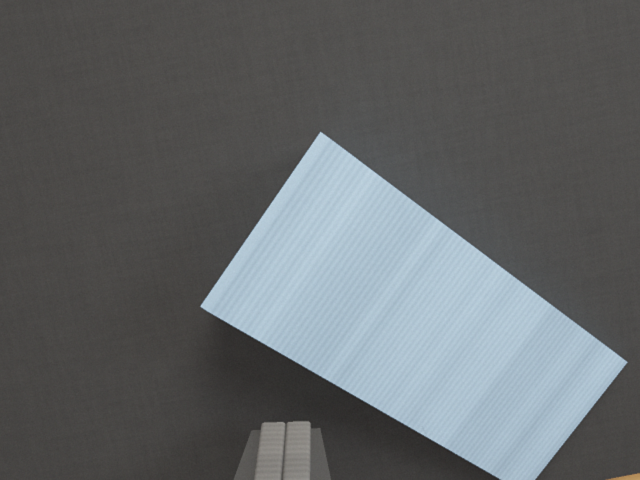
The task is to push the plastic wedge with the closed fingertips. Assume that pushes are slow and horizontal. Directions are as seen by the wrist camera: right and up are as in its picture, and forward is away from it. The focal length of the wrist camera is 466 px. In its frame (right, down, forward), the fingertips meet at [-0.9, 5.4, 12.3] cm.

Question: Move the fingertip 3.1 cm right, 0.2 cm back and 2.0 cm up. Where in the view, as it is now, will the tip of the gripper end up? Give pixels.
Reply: [407, 372]

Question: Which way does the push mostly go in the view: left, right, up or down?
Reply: right

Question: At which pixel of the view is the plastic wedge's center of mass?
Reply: [388, 301]

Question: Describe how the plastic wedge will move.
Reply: It slides, and turns counterclockwise by about 25° (seen from above).

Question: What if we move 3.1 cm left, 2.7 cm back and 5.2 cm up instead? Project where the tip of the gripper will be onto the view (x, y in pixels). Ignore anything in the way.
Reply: [130, 250]
